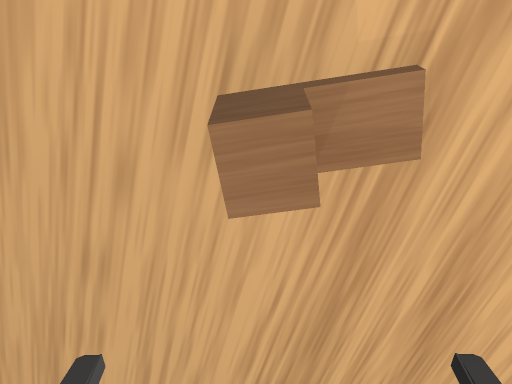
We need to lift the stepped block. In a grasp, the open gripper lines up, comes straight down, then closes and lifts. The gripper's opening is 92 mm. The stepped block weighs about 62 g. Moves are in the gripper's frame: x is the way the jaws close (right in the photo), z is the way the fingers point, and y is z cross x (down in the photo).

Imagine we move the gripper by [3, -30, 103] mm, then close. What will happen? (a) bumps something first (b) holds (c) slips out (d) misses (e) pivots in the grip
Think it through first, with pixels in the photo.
Open fingertips: [176, 123] and [376, 121]
Their height above the table: 16 mm
Way in: clear.
The fingers overlap it by 27 mm from their tips.
Width at the pads: 41 mm
Once gripped, the pads press on it about 5° from head-on.
Weight: about 62 g
Center of mass: [291, 140], 17 mm horizontally from the middle of where it's gripped
The pads can hold that.
Answer: b

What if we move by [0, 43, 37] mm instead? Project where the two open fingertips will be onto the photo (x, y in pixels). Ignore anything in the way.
[157, 350] and [386, 350]

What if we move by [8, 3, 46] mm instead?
[170, 258] and [417, 256]

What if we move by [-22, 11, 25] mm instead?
[71, 318] and [346, 317]
